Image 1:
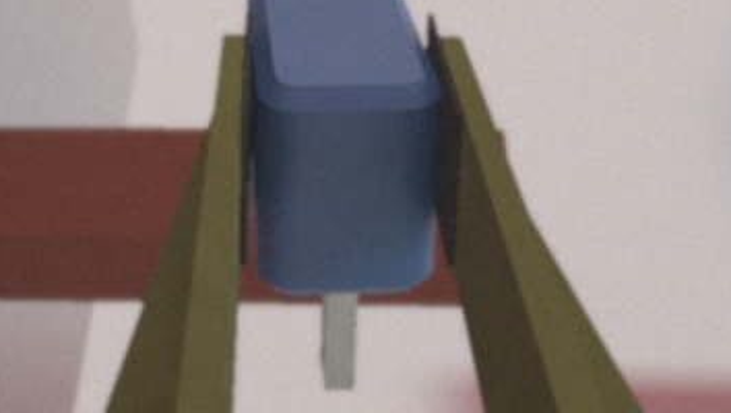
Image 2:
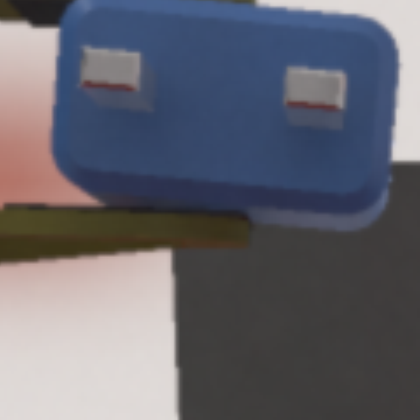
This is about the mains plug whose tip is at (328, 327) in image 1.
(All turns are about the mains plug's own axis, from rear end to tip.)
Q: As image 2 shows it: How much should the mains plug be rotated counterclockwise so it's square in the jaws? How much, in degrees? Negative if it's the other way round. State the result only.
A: 4

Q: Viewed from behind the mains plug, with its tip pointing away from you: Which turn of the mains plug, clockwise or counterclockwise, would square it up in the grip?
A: Clockwise
